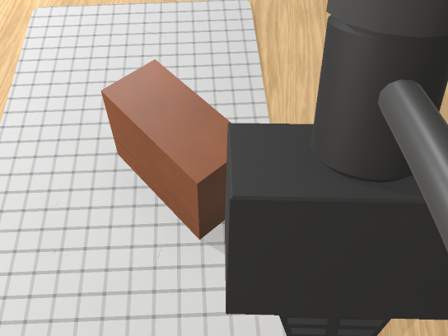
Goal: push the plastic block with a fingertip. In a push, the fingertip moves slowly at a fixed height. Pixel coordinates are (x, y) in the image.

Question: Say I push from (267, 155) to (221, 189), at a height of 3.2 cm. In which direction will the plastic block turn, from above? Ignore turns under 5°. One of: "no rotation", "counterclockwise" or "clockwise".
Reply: clockwise
